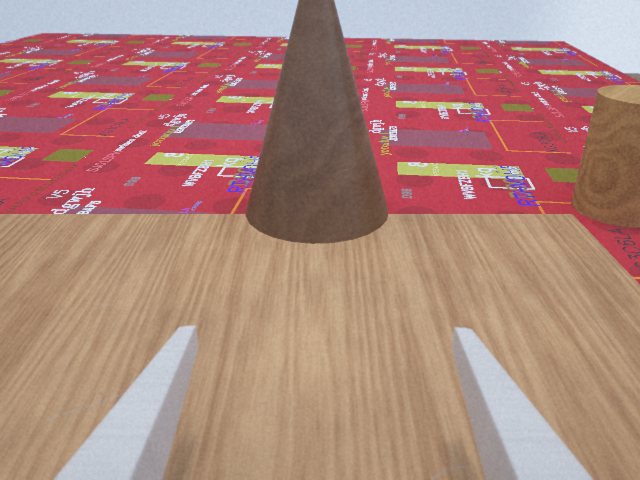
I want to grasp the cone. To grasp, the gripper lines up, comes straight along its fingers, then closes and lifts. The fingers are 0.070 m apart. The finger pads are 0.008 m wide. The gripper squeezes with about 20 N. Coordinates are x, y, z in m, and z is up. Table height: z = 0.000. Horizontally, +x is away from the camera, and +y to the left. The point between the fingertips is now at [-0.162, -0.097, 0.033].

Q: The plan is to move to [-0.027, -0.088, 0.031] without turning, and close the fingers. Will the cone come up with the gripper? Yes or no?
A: No
